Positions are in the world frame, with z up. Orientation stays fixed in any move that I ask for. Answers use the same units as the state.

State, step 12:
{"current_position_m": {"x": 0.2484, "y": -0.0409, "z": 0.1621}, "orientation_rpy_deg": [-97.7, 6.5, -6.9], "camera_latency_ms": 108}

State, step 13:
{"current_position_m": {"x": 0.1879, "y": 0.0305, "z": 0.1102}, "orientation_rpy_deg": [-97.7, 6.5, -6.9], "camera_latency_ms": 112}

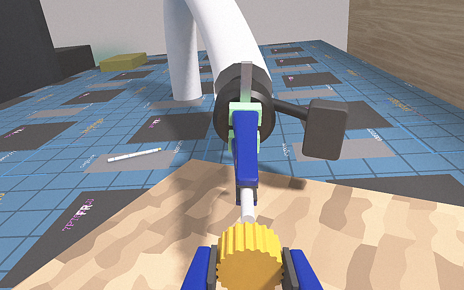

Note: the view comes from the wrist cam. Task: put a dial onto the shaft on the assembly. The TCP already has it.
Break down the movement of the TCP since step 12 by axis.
{"x": -0.0605, "y": 0.0714, "z": -0.0519}
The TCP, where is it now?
{"x": 0.1879, "y": 0.0305, "z": 0.1102}
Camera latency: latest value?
112 ms
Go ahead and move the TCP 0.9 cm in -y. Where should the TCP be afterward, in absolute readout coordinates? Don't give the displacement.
{"x": 0.1879, "y": 0.0215, "z": 0.1102}
